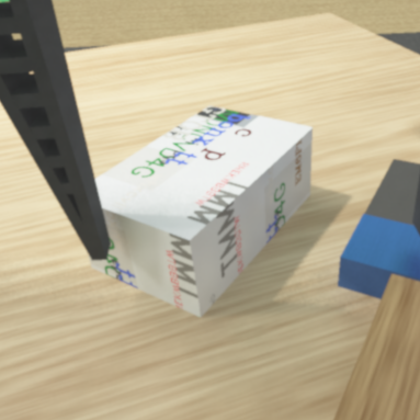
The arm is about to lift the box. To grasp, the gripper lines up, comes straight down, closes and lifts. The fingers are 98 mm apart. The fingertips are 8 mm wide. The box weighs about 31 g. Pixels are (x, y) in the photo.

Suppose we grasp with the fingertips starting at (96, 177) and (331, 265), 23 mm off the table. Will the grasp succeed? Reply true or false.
true
